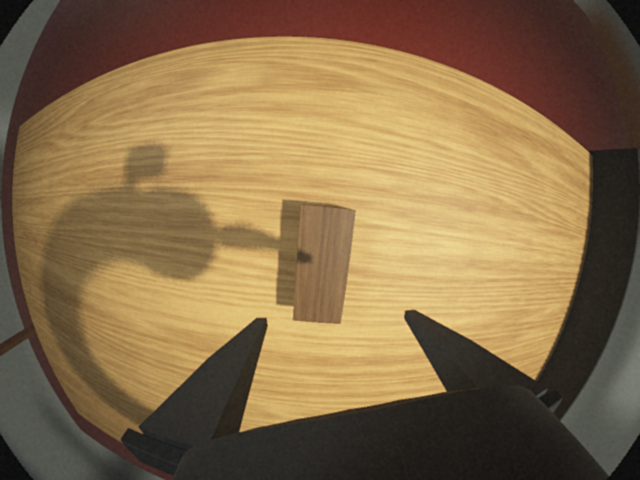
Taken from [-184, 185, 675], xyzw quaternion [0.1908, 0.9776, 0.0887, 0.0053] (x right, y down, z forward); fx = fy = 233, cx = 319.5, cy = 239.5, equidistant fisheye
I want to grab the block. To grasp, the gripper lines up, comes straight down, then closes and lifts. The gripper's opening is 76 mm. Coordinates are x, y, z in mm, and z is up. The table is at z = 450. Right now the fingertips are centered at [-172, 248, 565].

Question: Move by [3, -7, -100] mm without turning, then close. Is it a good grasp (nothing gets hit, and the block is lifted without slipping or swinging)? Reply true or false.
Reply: true
